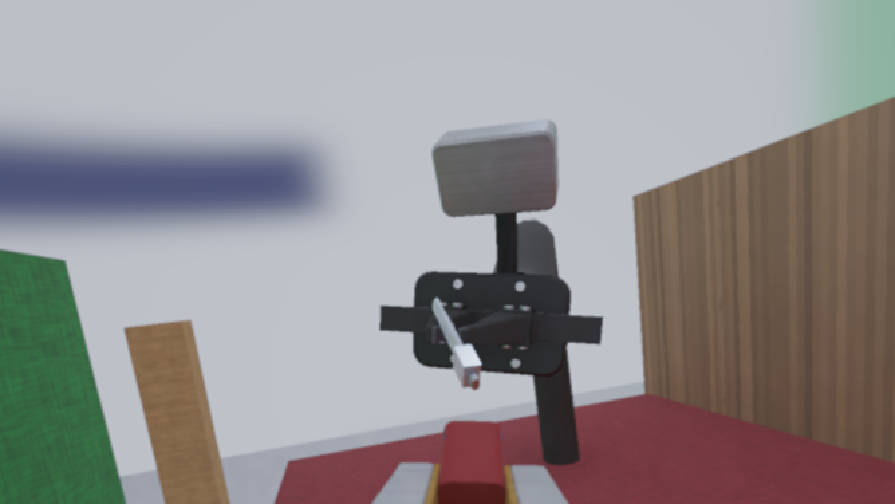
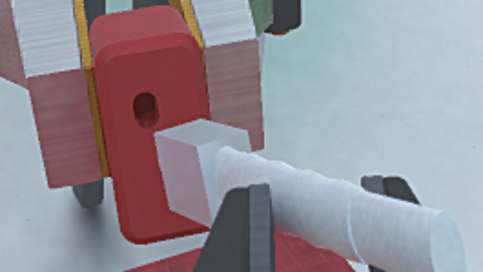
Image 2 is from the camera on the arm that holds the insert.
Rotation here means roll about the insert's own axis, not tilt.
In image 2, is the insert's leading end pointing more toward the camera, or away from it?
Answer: away
